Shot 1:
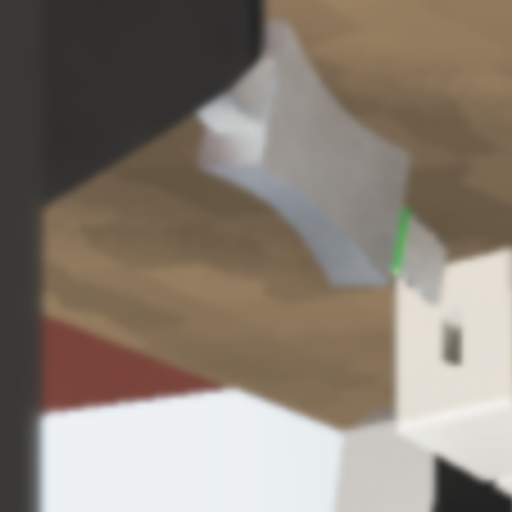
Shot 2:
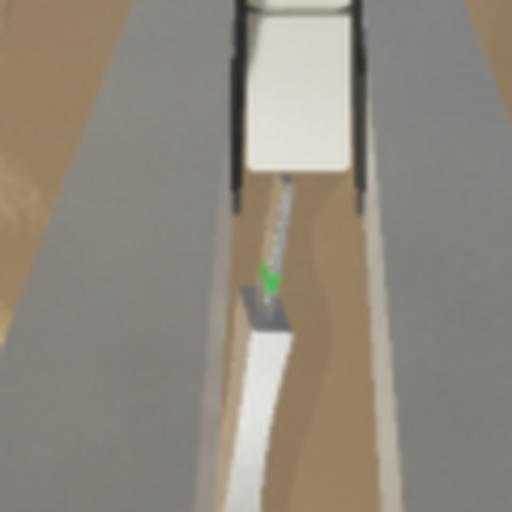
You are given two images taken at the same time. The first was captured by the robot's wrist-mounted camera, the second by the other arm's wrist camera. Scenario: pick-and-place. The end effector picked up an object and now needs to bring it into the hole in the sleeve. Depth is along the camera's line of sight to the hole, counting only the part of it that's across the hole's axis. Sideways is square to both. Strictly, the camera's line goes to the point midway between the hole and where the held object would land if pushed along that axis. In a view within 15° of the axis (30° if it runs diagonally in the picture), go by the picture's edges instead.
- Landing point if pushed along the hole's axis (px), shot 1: (466, 301)

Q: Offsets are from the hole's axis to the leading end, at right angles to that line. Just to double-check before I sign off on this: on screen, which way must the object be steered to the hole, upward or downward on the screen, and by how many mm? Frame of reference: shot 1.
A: Downward, 2.4 mm

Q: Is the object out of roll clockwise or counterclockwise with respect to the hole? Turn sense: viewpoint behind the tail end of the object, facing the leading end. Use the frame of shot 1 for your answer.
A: Clockwise

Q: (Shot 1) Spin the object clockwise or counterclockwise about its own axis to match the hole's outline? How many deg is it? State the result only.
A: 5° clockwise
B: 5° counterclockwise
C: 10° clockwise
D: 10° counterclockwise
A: D
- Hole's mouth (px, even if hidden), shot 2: (298, 144)

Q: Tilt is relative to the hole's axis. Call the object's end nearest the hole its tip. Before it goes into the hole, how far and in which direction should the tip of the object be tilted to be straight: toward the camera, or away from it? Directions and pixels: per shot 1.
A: 7° toward the camera
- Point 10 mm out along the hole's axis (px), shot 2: (298, 256)
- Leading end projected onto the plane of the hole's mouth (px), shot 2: (285, 133)
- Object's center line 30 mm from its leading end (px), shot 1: (257, 107)
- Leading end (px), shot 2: (285, 177)
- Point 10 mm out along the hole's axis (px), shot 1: (375, 289)
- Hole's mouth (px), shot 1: (451, 336)

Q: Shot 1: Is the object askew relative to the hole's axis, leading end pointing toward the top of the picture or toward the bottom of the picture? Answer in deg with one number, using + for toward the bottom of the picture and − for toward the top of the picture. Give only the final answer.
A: 5

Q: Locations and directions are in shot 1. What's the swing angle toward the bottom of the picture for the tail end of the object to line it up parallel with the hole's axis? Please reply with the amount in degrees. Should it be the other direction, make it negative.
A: 5
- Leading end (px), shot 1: (437, 282)
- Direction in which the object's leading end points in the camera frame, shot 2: [0.15, -0.97, -0.20]

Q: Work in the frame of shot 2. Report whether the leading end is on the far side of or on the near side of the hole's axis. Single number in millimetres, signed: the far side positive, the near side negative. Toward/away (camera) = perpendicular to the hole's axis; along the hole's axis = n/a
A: 2.3

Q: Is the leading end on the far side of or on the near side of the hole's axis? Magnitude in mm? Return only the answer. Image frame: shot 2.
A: Far side, 2.3 mm
